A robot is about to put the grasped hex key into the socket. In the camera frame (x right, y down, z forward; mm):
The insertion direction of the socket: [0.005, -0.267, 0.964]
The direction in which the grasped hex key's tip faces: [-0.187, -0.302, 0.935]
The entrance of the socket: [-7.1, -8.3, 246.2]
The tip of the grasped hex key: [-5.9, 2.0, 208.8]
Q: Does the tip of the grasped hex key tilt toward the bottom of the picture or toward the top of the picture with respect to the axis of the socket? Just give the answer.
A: Up

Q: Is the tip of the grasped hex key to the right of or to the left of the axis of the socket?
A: Right

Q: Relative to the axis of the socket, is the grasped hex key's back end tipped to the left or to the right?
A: Right

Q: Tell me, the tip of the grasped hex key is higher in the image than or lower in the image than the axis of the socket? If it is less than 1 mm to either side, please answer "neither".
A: neither
